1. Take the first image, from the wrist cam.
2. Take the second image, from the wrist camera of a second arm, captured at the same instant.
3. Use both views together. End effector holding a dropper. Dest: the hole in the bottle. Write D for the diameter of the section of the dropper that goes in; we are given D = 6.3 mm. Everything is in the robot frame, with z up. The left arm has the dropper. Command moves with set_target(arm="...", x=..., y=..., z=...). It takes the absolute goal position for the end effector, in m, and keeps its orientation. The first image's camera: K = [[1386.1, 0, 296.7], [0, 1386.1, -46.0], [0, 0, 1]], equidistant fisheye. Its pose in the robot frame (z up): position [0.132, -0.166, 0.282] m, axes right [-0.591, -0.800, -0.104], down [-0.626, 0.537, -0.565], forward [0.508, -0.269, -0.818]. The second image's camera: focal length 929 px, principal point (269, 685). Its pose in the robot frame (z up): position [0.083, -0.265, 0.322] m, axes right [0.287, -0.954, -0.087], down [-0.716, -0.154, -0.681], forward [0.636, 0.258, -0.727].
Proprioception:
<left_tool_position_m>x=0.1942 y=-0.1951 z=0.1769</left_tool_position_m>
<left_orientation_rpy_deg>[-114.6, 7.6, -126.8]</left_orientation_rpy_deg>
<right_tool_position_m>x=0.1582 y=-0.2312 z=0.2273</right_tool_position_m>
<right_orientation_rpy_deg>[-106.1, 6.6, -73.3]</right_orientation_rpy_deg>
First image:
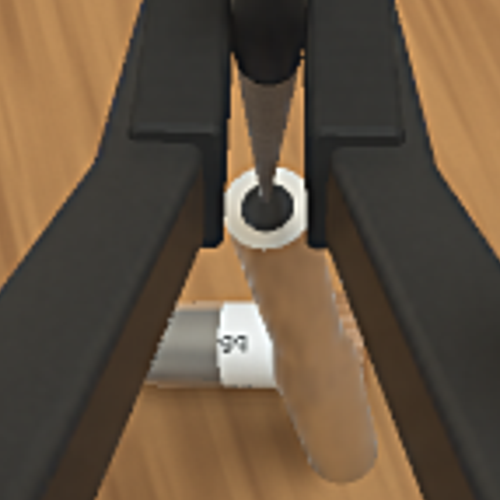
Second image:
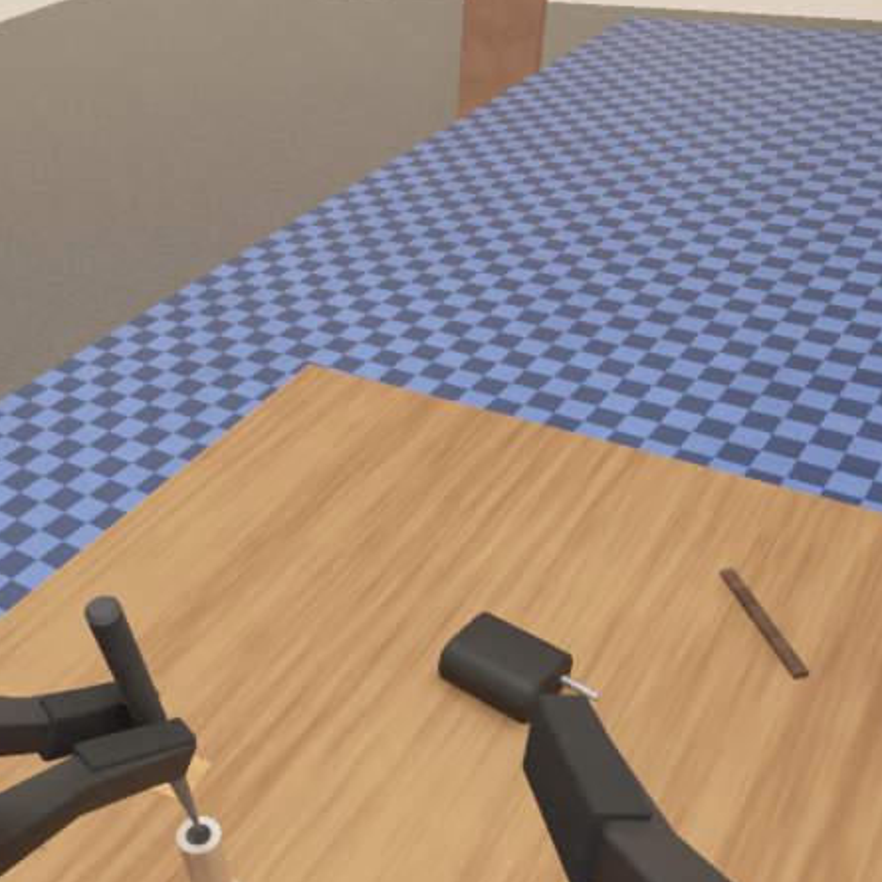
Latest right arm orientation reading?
[-106.1, 6.6, -73.3]
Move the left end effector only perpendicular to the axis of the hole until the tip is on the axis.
set_target(arm="left", x=0.1937, y=-0.1948, z=0.1769)
